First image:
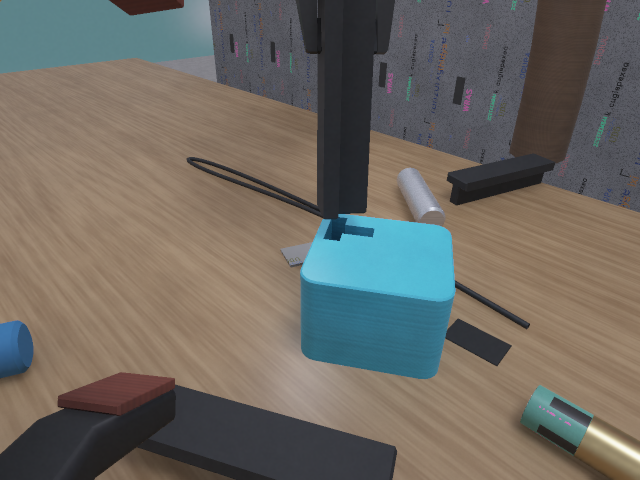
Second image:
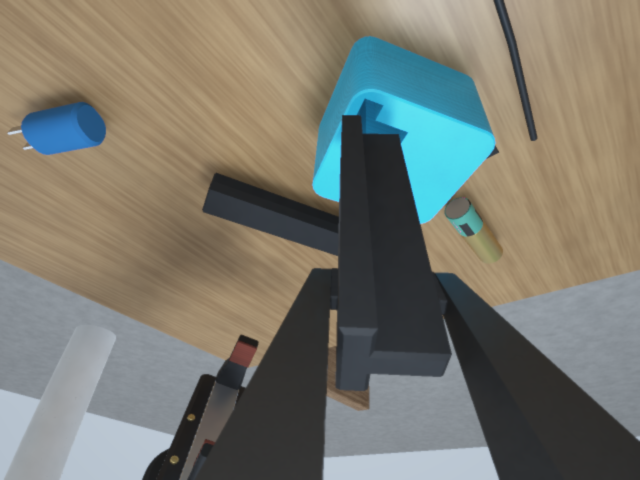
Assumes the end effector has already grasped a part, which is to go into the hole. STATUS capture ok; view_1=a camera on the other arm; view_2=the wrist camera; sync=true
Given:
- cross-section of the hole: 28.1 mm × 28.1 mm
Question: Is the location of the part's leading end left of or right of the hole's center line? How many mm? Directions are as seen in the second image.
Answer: 4.8 mm left

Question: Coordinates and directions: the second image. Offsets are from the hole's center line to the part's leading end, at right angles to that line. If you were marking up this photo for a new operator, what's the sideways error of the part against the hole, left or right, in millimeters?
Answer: Left, 4.8 mm

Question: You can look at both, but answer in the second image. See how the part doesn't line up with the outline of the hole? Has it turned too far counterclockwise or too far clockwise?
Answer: counterclockwise

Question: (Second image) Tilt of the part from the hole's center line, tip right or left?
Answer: Left

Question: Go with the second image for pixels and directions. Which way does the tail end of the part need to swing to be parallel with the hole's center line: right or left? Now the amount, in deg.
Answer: 2° left

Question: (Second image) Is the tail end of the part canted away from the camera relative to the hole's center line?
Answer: No

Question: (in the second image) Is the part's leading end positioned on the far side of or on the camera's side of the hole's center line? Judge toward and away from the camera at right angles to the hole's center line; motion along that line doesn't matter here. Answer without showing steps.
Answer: Camera's side

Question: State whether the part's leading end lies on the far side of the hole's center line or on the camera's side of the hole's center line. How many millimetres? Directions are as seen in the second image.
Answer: 2.8 mm to the camera's side
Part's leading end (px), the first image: (342, 212)
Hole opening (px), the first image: (350, 229)
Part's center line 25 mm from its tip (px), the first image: (343, 170)
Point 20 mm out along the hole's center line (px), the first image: (352, 200)
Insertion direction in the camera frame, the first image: [-0.02, 0.85, 0.52]
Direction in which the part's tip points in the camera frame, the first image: [-0.01, 0.93, 0.36]
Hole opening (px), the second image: (378, 131)
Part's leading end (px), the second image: (368, 141)
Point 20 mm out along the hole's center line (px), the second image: (379, 157)
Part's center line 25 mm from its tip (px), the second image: (371, 168)
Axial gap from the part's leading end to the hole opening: 11.4 mm
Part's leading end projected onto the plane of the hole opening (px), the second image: (368, 127)
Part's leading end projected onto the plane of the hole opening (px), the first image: (341, 228)
